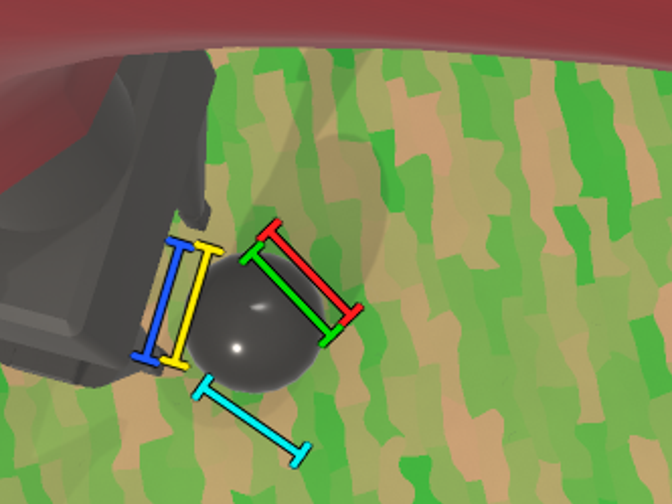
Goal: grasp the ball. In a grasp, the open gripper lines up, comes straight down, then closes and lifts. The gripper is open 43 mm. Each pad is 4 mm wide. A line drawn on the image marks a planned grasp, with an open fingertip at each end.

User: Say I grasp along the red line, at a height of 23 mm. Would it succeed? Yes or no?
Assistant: No
